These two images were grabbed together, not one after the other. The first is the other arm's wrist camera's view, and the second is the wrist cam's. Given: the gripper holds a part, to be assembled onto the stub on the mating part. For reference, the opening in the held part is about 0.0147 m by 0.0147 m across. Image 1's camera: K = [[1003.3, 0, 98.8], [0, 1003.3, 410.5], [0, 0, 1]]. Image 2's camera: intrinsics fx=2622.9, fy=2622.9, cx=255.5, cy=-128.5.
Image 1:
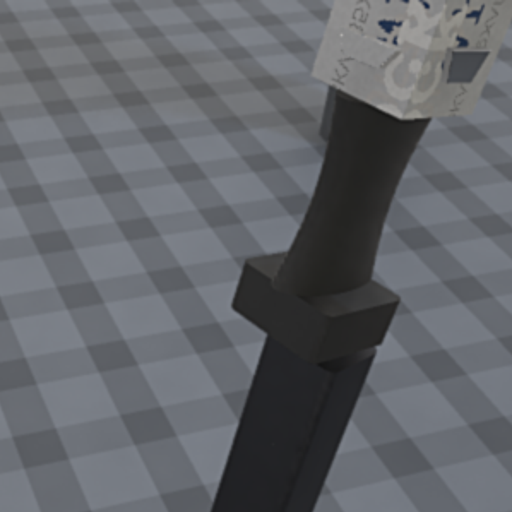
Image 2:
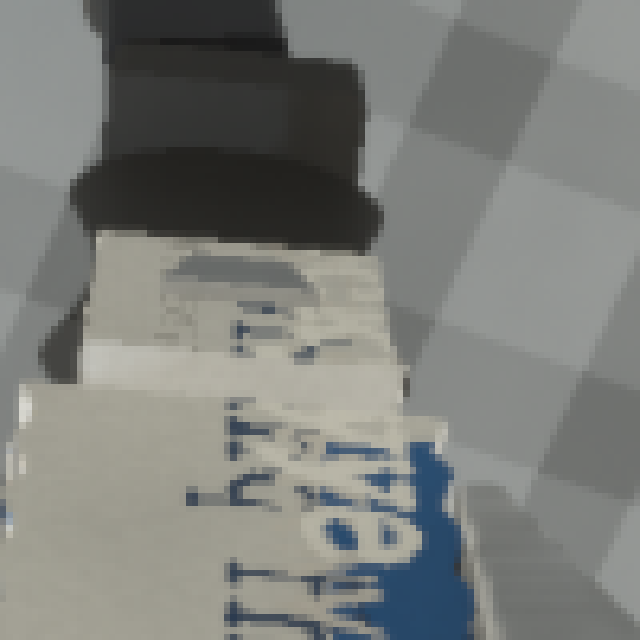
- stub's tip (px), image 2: (197, 126)
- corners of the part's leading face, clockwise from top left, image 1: (226, 306), (301, 290), (385, 345), (311, 366)

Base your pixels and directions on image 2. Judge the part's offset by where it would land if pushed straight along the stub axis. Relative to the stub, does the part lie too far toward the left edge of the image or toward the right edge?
It lies too far toward the right edge.

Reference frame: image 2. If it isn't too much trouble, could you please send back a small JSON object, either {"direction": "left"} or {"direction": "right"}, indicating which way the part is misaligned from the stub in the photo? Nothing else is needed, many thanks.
{"direction": "right"}
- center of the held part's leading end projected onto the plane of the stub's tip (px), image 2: (225, 159)

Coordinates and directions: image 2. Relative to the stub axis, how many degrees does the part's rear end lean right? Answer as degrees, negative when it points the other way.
-3

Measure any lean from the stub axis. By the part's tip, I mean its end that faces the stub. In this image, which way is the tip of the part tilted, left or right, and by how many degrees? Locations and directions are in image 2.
Right, 3 degrees
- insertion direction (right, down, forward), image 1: [-0.17, 0.80, 0.58]
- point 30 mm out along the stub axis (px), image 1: (383, 172)

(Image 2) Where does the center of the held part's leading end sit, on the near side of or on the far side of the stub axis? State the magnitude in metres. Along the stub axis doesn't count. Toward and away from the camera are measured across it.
far side, 0.0030 m
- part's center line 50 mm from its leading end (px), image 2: (224, 447)
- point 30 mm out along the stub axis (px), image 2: (214, 266)
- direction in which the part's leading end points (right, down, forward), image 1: [-0.20, 0.81, 0.55]
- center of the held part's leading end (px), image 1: (306, 325)
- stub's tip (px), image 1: (322, 341)
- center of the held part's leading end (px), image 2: (226, 168)

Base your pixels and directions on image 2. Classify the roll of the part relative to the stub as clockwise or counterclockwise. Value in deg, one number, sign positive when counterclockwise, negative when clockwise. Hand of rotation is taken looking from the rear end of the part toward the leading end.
-6

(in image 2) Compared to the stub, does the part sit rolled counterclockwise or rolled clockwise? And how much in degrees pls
clockwise, 6°
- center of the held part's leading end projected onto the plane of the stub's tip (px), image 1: (302, 336)
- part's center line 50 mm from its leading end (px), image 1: (421, 15)

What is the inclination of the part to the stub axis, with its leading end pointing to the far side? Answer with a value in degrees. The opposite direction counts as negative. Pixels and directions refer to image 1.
-3
